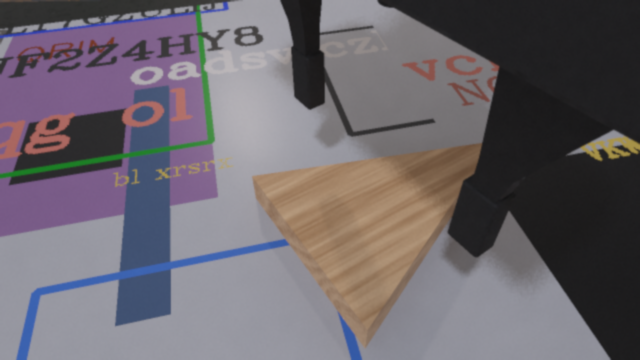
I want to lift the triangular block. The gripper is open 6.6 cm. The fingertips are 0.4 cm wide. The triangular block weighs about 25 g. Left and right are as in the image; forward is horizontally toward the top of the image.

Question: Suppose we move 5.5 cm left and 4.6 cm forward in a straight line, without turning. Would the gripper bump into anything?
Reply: No.
